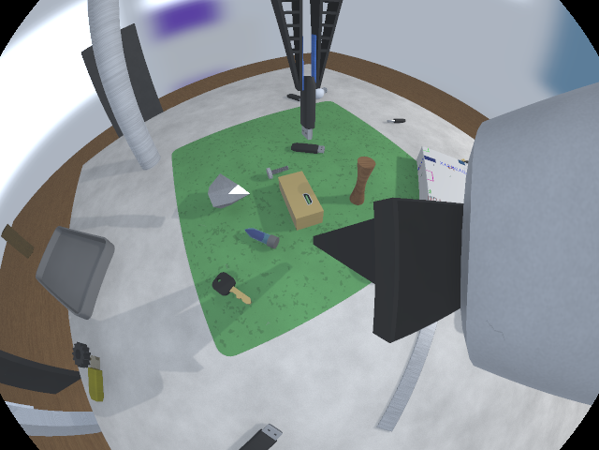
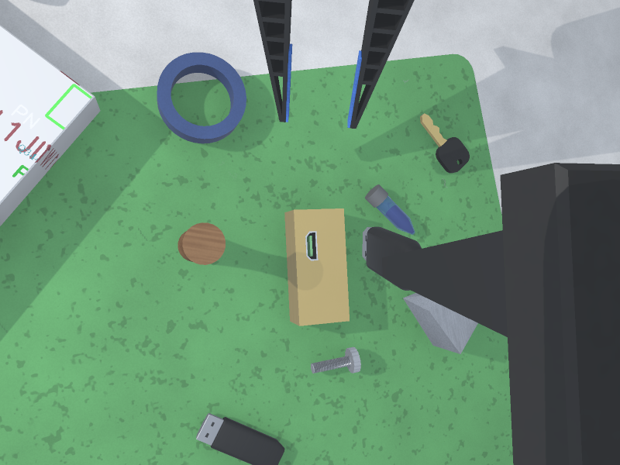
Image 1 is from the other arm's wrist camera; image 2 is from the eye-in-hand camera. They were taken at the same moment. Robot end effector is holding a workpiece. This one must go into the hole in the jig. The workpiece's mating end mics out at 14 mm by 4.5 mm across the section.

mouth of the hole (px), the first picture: (307, 198)
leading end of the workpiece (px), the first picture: (307, 136)
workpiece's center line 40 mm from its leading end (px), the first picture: (307, 86)
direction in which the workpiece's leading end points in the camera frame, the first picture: [0.00, 0.71, 0.70]
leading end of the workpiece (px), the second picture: (367, 244)
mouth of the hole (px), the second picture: (311, 246)
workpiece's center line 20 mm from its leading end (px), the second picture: (385, 253)
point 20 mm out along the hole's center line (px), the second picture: (323, 245)
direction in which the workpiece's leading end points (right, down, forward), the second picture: [-0.23, -0.14, 0.96]
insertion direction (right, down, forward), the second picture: [-0.31, 0.04, 0.95]
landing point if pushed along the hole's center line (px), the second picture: (313, 246)
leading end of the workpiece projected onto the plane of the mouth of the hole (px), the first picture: (307, 198)

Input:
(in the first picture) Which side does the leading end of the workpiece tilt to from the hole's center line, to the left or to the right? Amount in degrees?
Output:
left, 0.8 degrees

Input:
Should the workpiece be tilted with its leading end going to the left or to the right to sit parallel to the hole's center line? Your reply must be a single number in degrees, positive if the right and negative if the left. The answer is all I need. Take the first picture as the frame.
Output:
+0.8

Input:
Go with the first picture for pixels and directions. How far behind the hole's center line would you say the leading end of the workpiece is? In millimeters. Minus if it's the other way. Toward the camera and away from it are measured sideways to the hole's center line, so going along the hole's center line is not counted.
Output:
-0.1

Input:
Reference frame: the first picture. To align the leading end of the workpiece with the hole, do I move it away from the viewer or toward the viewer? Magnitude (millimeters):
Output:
away, 0.1 mm

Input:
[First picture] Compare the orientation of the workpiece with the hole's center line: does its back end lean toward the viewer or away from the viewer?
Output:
away

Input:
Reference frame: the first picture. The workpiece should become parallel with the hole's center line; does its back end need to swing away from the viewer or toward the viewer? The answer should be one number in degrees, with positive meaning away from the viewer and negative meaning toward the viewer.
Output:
-11.3
